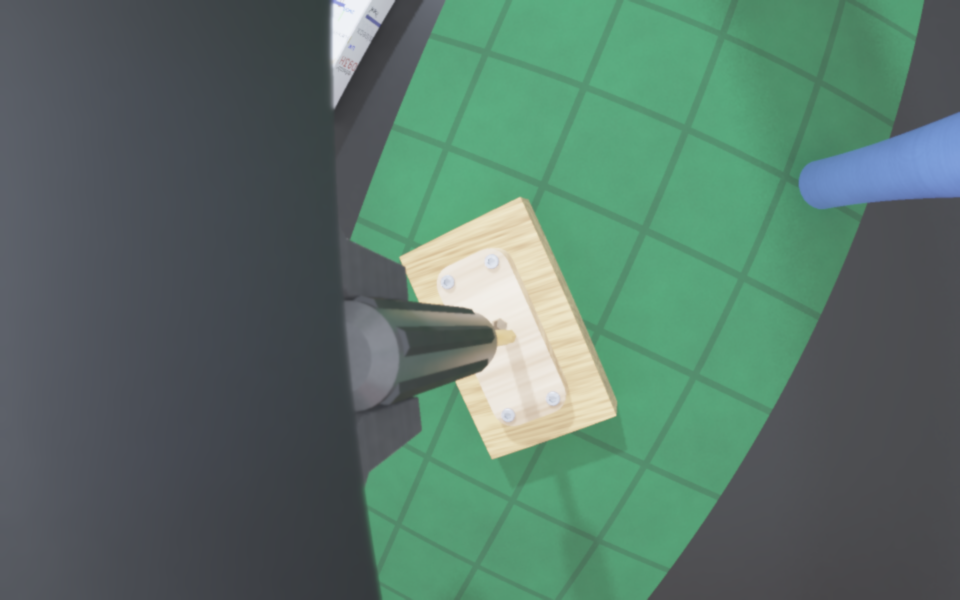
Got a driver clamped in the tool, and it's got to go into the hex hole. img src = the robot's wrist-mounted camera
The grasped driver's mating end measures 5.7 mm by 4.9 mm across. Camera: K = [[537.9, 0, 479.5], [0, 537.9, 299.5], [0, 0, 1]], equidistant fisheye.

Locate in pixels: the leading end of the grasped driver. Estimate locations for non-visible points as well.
[509, 336]
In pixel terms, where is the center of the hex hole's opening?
[499, 326]
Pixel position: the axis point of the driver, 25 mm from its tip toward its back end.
[495, 338]
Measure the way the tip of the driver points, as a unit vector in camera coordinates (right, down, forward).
[0.24, 0.04, 0.97]
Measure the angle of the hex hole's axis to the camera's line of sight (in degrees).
17
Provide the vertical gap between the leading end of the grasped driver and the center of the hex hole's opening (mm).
1
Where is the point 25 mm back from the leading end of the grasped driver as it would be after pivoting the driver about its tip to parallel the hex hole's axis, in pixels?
[493, 351]
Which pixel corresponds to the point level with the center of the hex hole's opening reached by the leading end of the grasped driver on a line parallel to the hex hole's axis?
[509, 336]
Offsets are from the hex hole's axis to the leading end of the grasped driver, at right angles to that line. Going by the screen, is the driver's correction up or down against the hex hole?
The correction is up on the screen.
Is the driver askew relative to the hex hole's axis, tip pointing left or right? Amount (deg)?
1° left
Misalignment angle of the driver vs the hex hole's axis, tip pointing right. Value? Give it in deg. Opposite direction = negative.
-1
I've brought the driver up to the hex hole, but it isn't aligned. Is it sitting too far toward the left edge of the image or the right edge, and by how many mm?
The right edge, 4 mm
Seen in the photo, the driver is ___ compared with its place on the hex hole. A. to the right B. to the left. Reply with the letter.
A
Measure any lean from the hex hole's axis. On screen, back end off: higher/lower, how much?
Higher, 10°
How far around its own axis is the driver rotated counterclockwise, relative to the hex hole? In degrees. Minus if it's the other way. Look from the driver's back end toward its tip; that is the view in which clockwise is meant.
-14
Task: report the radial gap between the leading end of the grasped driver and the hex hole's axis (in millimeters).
5
